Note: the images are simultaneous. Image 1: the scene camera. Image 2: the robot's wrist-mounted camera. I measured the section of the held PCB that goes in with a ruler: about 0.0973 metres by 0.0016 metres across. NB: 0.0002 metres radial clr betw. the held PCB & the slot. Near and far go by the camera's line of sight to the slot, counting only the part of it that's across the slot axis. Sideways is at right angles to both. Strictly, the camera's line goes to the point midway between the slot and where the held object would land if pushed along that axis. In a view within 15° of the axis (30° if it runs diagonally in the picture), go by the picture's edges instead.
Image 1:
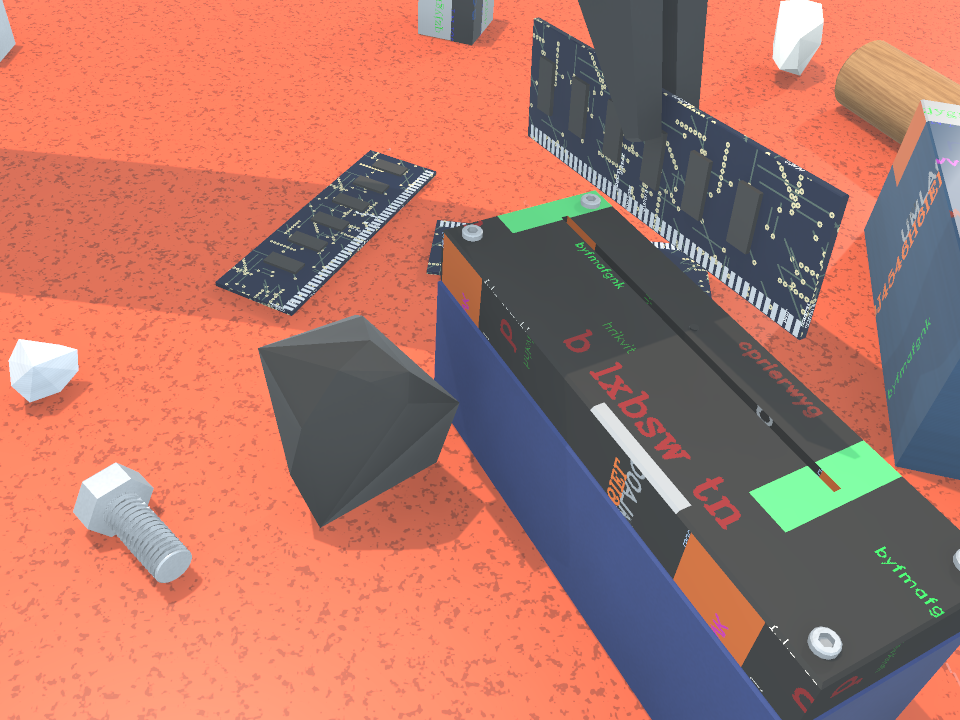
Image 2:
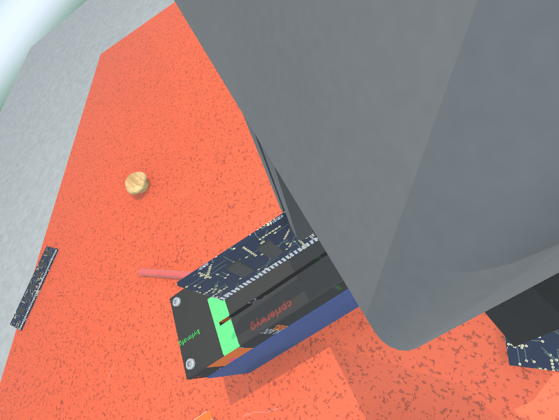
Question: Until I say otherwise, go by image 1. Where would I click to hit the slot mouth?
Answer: (680, 332)

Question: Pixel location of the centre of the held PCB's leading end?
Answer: (644, 221)

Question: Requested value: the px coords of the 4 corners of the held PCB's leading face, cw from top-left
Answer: (532, 140), (538, 138), (795, 331), (789, 333)

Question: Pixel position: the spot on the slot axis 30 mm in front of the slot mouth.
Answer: (712, 222)

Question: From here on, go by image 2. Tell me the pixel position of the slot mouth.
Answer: (295, 273)

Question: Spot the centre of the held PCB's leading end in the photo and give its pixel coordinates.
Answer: (315, 240)

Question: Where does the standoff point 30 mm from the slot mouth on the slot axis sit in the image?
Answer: (264, 258)

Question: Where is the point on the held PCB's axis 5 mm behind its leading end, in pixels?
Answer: (311, 236)

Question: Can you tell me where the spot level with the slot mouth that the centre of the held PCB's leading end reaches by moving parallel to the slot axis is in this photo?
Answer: (328, 251)

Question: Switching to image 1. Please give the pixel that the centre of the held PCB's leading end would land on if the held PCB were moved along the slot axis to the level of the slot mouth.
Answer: (630, 282)

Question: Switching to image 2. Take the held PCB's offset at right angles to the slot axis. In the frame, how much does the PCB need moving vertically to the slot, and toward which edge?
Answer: 17.2 mm, toward the bottom edge

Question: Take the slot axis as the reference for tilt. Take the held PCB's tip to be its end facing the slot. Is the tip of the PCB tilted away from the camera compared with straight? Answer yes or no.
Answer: yes

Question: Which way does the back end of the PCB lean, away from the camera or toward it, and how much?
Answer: Toward the camera, 2.2 degrees.

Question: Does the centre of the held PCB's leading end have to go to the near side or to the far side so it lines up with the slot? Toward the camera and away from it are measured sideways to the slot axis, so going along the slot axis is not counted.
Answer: Far side

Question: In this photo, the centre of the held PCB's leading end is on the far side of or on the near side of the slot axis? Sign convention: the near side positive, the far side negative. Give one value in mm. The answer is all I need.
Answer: 9.0

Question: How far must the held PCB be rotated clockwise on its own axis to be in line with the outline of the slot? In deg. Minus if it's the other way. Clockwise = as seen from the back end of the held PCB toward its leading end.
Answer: 0.4
